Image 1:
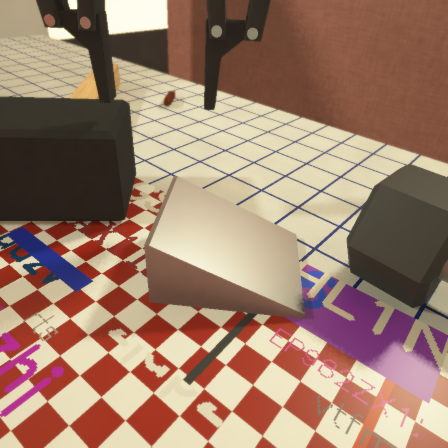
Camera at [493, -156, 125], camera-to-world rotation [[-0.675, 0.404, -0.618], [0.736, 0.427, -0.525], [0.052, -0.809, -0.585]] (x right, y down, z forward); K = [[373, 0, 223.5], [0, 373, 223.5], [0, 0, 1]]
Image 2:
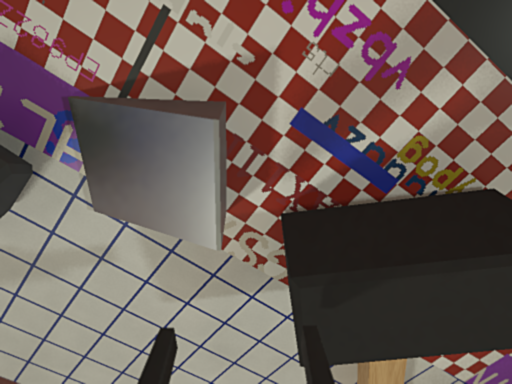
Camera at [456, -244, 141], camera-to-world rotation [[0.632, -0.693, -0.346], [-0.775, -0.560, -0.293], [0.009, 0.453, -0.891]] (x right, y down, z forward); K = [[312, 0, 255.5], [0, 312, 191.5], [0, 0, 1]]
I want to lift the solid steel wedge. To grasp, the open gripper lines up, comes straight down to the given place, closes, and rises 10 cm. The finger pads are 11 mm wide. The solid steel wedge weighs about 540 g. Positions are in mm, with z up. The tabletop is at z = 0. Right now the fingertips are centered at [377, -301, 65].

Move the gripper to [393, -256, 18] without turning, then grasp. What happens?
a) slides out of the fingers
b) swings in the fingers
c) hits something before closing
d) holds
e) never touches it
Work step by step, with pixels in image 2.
Open fingertips: [131, 179] and [235, 178]
Their height above the table: 18 mm
Way in: clear.
The fingers overlap it by 15 mm from their tips.
They meet a corner or a slope.
That's too steep for friction to hold.
Answer: a

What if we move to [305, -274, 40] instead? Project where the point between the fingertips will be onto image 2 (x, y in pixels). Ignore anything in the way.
[104, 349]

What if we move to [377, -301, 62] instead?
[239, 330]

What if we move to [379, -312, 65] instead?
[266, 347]

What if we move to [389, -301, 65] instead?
[259, 319]

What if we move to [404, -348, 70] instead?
[387, 365]

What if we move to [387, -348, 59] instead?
[343, 360]

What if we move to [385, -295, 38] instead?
[241, 266]
